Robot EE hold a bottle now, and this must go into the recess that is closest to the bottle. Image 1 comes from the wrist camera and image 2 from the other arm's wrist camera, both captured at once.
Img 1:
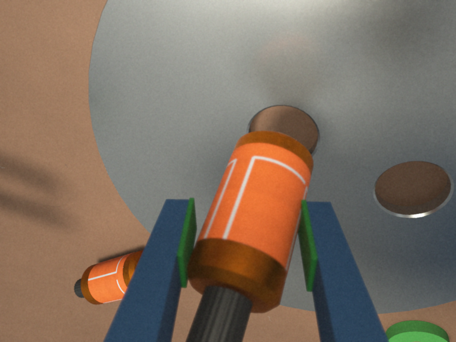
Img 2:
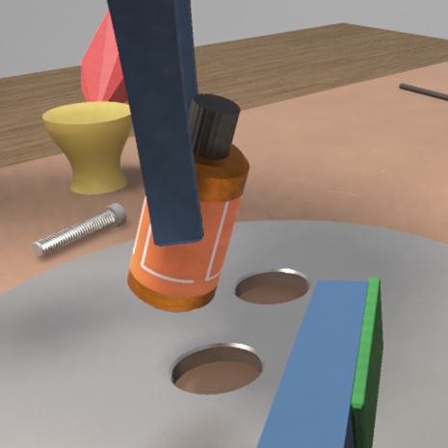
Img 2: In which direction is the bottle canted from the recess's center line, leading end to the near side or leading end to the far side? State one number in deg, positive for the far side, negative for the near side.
9
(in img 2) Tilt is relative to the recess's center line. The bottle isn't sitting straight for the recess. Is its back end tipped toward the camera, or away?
Toward
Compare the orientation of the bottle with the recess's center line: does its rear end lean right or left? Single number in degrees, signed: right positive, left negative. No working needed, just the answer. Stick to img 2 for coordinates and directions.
17
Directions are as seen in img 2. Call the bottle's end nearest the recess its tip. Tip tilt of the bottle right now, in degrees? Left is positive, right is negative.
+17°
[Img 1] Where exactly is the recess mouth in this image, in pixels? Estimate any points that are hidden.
(282, 138)
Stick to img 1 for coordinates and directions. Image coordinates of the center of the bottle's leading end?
(275, 153)
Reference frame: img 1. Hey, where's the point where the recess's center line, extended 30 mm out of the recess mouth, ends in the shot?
(271, 192)
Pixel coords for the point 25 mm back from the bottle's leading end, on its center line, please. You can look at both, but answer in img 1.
(250, 229)
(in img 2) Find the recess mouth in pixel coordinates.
(217, 367)
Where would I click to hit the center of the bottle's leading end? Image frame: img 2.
(170, 291)
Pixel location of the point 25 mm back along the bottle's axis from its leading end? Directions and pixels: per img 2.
(190, 209)
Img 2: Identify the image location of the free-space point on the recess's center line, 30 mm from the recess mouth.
(208, 269)
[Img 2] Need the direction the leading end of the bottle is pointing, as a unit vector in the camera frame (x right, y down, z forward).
[-0.32, 0.85, 0.41]
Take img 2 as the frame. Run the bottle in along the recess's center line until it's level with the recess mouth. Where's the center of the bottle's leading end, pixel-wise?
(179, 370)
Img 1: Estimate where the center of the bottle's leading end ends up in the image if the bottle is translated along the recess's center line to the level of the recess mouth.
(284, 112)
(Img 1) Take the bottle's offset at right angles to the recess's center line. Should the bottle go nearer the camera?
No
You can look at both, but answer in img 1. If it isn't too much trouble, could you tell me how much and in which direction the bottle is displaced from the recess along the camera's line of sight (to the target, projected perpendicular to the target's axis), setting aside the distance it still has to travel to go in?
10.0 mm toward the camera
